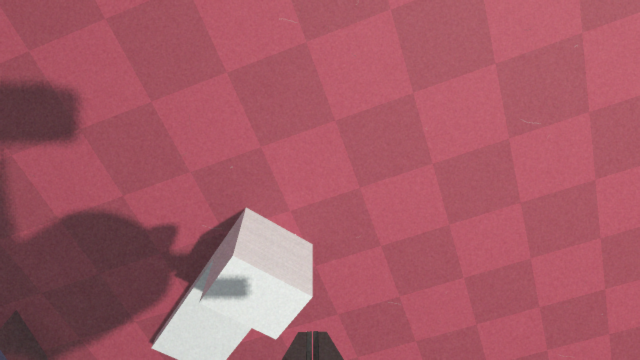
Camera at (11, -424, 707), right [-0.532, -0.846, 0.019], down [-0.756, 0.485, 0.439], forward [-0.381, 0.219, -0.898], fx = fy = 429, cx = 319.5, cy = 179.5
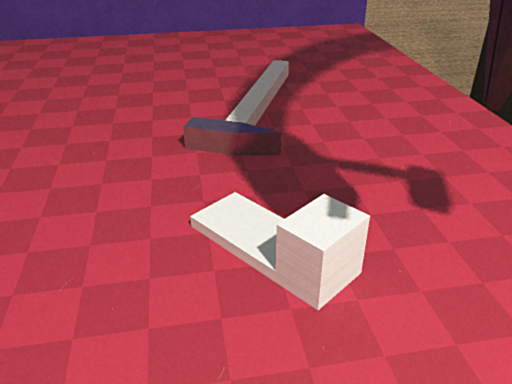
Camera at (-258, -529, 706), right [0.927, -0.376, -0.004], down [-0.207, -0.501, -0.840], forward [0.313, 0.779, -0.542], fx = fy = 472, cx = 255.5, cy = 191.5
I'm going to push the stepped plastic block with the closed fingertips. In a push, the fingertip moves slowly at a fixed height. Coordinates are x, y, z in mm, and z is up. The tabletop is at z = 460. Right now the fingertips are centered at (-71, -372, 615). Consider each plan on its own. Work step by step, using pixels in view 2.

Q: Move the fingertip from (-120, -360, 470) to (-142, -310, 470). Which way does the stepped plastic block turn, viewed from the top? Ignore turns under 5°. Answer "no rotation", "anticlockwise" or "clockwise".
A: Center of mass: (296, 243)
Path: (357, 323) to (293, 282)
Looking along the push, its line passes 25 mm left of the center of mass.
Pushing on the left turns it clockwise.
Answer: clockwise

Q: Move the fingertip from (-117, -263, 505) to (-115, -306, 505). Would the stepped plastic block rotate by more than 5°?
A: Center of mass: (296, 243)
Path: (297, 200) to (327, 231)
Looking along the push, its line passes 10 mm left of the center of mass.
Pushing on the left turns it clockwise.
Answer: Yes.

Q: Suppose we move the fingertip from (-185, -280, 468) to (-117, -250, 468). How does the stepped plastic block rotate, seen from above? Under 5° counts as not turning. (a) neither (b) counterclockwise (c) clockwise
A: Center of mass: (296, 243)
Path: (221, 273) to (288, 228)
Looking along the push, its line passes 26 mm left of the center of mass.
Pushing on the left turns it clockwise.
Answer: c

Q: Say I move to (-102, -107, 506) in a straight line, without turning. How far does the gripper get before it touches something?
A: Path of the gripper's tip: (490, 107) to (243, 118)
Height above the table: 155 mm to 46 mm
Nothing is in the way.
Answer: All the way
